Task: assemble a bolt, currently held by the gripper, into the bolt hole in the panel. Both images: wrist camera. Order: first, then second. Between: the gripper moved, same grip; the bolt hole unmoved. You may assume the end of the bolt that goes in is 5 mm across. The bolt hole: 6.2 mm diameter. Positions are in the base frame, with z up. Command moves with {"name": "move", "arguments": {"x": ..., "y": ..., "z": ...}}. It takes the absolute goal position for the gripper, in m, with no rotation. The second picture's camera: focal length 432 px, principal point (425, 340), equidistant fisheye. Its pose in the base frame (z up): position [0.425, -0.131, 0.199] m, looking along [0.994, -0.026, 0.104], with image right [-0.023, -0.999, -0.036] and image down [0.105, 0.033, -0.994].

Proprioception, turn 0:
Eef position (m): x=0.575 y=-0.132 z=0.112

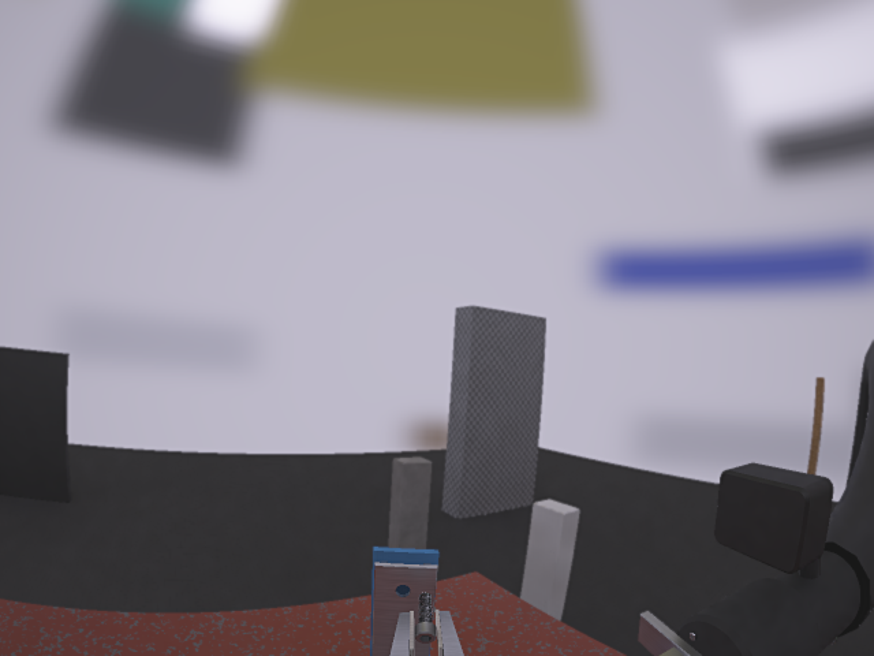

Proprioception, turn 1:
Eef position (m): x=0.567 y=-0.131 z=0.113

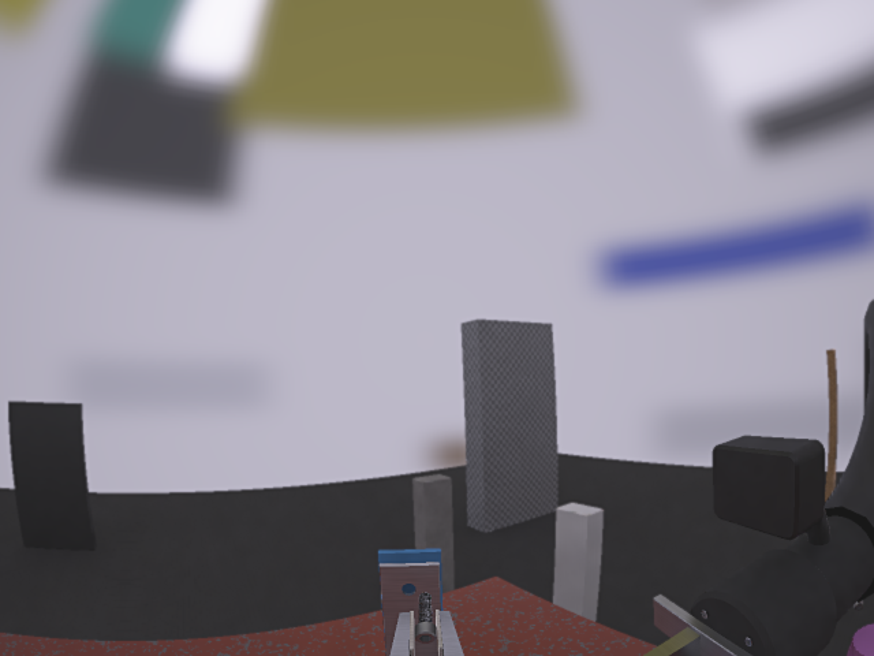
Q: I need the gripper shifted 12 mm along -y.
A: {"name": "move", "arguments": {"x": 0.567, "y": -0.143, "z": 0.113}}
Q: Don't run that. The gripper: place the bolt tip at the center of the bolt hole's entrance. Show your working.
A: Now at x=0.567 y=-0.131 z=0.113
Move by x=0.019 y=0.007 z=-0.006
x: 0.567 + 0.019 = 0.586
y: -0.131 + 0.007 = -0.124
z: 0.113 - 0.006 = 0.107
=> {"name": "move", "arguments": {"x": 0.586, "y": -0.124, "z": 0.107}}
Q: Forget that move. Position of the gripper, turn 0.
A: x=0.575 y=-0.132 z=0.112
